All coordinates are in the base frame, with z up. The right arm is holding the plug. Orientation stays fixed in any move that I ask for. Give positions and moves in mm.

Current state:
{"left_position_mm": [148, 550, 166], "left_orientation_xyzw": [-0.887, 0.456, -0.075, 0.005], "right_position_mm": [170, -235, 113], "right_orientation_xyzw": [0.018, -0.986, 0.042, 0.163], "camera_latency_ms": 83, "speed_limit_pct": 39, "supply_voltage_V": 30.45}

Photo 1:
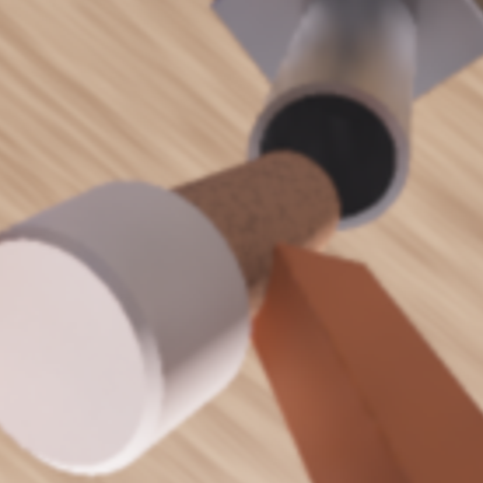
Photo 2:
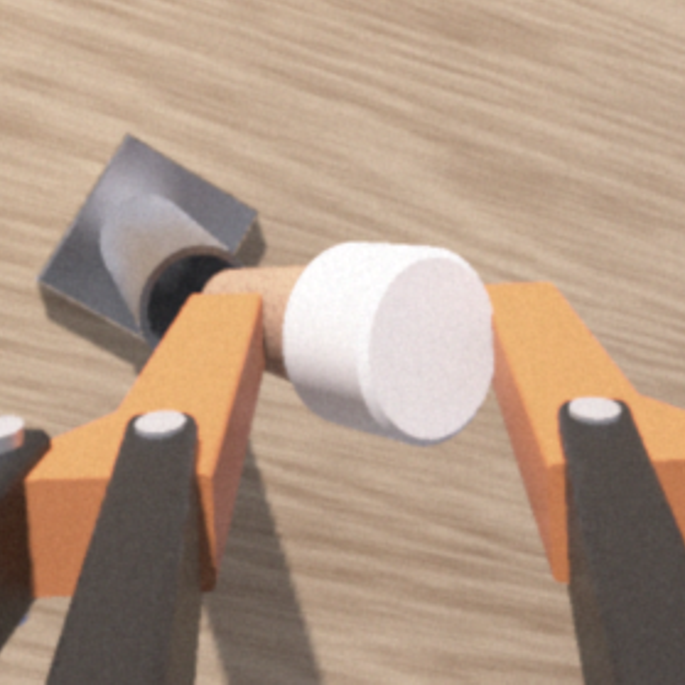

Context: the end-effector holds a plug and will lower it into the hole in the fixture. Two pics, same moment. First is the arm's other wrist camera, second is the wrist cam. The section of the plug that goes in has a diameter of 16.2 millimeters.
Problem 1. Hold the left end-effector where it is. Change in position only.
[0, 0, 0]
